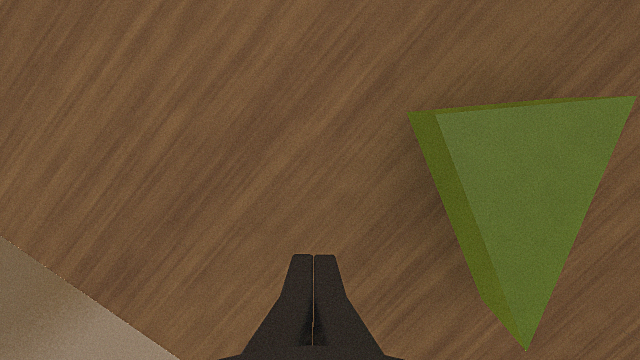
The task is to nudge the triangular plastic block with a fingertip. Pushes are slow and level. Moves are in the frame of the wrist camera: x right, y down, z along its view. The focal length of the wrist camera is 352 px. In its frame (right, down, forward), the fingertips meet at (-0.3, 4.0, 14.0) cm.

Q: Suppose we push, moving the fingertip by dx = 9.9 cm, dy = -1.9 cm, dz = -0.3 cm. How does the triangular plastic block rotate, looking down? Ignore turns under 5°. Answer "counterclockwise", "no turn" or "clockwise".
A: counterclockwise

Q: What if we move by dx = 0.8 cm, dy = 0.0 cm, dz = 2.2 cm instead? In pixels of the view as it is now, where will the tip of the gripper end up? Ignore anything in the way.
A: (331, 266)

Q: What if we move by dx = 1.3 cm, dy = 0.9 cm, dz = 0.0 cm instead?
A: (346, 303)

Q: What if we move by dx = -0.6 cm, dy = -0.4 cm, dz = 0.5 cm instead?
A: (299, 267)

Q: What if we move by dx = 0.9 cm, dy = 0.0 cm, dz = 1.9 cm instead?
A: (333, 268)
